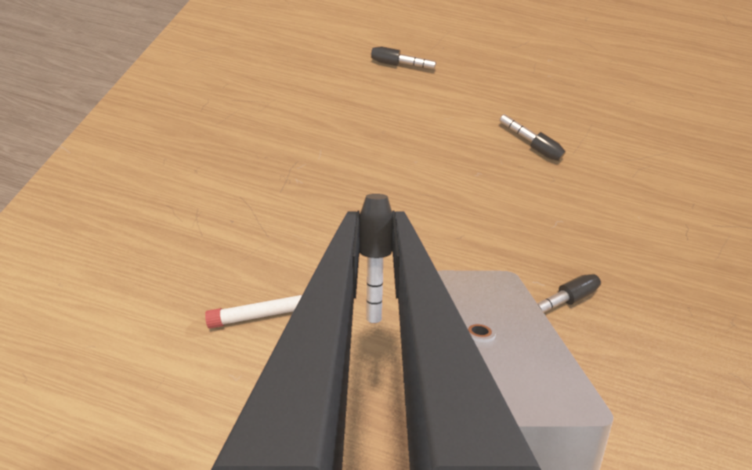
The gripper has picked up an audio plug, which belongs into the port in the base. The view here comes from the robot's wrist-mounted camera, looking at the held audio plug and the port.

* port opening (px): [480, 330]
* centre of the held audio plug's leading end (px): [373, 320]
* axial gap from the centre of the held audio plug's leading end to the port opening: 3.3 mm
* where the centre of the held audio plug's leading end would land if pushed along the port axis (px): [373, 327]
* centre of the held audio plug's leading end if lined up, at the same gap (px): [480, 323]
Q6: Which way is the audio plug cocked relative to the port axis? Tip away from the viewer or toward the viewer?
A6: toward
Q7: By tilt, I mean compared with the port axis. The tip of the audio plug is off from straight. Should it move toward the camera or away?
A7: away
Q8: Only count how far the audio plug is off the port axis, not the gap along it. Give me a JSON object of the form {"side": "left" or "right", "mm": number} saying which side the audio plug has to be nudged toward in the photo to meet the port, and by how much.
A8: {"side": "right", "mm": 43.0}
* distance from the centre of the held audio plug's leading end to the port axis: 43.4 mm
